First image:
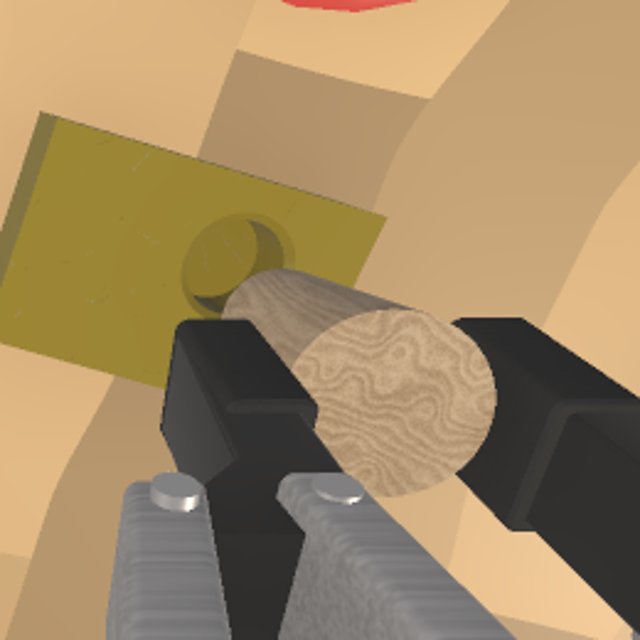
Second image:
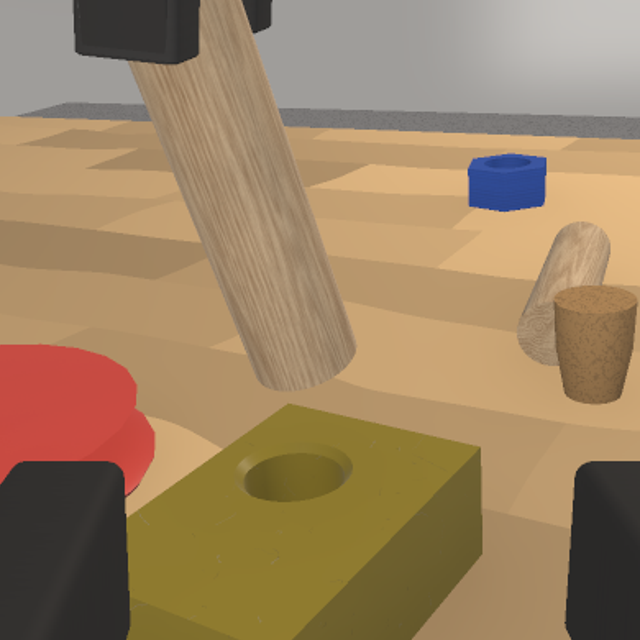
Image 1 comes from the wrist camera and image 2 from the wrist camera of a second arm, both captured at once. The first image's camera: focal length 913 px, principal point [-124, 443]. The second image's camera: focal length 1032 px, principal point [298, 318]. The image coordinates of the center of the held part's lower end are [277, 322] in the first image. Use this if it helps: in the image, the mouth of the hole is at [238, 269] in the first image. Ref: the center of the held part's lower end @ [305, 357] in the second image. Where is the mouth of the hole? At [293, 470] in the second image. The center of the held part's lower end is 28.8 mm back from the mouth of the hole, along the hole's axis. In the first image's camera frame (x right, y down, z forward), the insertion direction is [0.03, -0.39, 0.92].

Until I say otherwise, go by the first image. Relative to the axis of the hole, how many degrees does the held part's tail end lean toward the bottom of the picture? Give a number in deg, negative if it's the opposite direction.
-9
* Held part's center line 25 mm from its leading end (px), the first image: [295, 336]
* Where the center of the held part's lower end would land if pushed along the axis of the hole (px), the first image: [233, 291]
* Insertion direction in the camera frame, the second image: [0.08, 0.93, 0.36]
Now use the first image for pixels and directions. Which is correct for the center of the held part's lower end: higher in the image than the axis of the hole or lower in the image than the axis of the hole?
Lower
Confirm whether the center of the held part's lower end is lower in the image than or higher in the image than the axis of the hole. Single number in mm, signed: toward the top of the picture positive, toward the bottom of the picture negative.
-5.4
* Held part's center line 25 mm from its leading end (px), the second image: [270, 262]
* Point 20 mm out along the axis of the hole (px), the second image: [286, 391]
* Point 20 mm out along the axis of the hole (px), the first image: [268, 288]
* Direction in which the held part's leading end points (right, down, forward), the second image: [0.30, 0.81, 0.51]
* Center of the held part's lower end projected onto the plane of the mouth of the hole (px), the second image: [315, 473]
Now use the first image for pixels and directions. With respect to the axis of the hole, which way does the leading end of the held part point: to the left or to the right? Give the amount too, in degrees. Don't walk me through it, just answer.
14° right
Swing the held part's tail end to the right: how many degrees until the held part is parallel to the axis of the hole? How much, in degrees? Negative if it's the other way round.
14
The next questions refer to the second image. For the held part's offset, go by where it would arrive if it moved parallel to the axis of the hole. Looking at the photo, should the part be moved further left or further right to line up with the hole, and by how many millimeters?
Further left, 5.0 mm
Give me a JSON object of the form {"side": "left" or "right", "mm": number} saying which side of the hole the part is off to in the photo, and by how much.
{"side": "right", "mm": 5.0}
